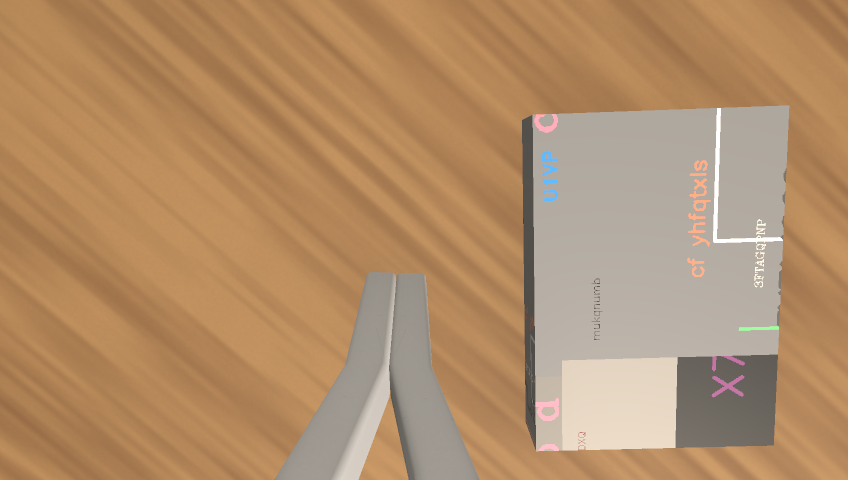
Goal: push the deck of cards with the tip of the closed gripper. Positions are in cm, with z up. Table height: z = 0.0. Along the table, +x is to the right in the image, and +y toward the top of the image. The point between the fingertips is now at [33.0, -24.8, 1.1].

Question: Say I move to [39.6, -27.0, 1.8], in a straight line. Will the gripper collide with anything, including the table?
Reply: Yes.
